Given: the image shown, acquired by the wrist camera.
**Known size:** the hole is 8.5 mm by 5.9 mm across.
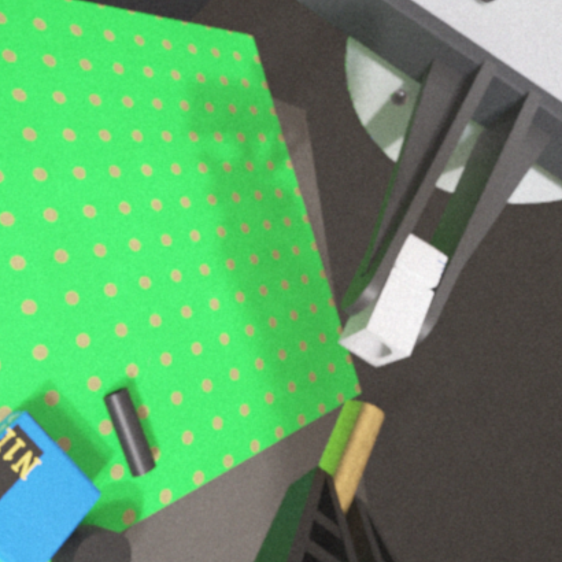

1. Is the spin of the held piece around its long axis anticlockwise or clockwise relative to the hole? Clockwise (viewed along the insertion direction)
Clockwise

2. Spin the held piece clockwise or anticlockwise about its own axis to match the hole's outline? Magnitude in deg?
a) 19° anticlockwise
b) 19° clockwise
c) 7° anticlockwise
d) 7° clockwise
a

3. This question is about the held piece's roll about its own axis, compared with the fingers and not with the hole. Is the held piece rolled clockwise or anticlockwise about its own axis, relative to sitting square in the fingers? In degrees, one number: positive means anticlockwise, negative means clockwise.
0

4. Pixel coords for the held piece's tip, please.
(364,408)

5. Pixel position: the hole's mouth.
(371,348)

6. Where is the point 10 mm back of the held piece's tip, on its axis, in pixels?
(342,463)

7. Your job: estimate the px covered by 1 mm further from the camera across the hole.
2.3

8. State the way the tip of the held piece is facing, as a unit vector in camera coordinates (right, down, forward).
[0.48, -0.79, 0.39]

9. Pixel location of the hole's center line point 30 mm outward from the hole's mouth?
(303,506)

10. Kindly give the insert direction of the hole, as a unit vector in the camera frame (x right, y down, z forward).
[0.49, -0.76, 0.43]

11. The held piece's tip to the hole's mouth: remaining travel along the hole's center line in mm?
11 mm

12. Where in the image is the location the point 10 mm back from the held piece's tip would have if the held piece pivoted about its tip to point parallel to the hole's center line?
(342,462)

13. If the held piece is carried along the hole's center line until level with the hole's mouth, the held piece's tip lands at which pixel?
(387,354)

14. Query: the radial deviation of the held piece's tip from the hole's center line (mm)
3
